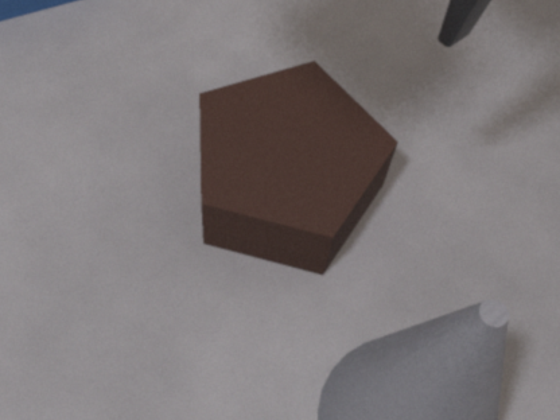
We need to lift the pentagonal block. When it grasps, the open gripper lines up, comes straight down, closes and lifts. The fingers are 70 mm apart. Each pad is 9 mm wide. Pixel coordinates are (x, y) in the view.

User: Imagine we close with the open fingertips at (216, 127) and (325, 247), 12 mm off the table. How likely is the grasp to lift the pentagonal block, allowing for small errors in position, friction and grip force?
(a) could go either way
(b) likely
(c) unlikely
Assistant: c
